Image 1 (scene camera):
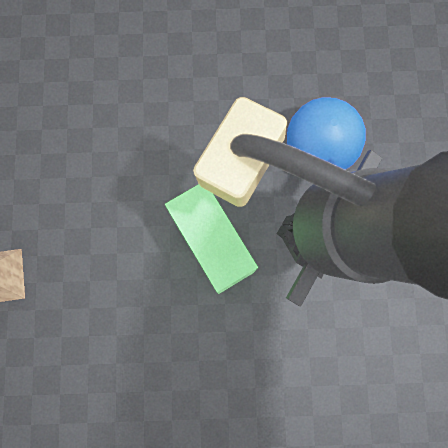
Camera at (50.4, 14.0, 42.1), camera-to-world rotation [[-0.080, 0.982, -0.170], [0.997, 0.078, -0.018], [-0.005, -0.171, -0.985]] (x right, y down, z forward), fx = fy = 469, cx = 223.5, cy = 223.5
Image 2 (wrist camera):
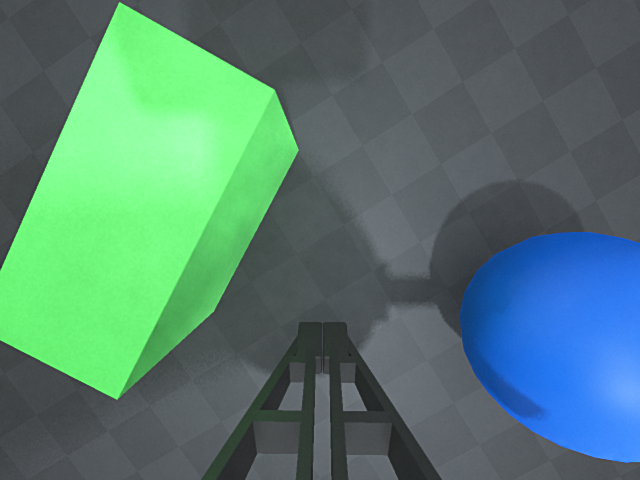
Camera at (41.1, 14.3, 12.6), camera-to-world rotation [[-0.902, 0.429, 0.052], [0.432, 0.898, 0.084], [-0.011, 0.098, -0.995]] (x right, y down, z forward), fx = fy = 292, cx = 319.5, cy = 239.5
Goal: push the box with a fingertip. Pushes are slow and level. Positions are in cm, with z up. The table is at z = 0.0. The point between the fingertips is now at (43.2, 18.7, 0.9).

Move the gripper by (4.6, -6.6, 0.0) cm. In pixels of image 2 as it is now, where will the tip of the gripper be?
(149, 234)

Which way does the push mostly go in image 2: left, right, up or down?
left

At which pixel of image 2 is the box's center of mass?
(183, 213)

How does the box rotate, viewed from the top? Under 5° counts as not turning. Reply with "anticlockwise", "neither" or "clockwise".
clockwise

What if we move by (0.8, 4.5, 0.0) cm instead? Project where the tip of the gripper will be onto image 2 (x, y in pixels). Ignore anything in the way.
(351, 429)
